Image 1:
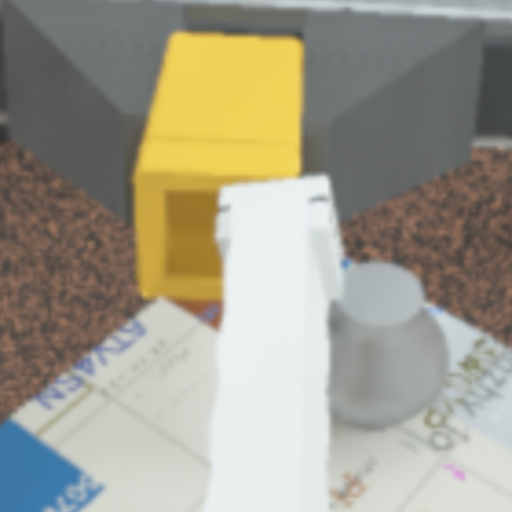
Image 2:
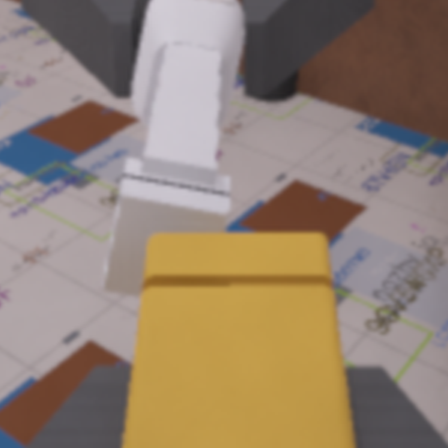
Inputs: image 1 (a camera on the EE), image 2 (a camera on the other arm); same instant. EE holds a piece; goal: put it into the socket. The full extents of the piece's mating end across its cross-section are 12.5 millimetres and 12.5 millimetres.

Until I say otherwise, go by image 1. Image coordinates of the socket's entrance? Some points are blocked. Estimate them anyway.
(215, 239)

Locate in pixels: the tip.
(283, 216)

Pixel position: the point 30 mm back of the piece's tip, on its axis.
(274, 428)

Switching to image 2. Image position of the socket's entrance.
(237, 300)

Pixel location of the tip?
(164, 252)

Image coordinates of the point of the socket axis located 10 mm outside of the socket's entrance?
(237, 238)

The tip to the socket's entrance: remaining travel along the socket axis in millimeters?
2 mm

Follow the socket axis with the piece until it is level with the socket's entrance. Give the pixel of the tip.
(163, 264)

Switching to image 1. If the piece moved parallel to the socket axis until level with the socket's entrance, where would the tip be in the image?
(283, 208)

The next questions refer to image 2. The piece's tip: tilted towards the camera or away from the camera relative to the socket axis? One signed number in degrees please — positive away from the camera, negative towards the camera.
-12

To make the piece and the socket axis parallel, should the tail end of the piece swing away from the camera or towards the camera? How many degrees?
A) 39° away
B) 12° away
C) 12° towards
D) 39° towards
C

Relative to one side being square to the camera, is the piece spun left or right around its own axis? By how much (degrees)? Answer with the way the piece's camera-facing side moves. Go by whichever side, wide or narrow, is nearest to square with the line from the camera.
Right, 4°

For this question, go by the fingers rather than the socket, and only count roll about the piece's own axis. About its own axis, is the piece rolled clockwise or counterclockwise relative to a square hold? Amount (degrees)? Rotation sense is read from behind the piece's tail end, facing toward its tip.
Counterclockwise, 12°

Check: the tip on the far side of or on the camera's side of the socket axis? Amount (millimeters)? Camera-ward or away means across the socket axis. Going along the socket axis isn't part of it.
Camera's side, 5 mm

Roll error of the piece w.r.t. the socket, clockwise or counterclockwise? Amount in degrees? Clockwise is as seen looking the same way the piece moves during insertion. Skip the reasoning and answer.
Counterclockwise, 12°
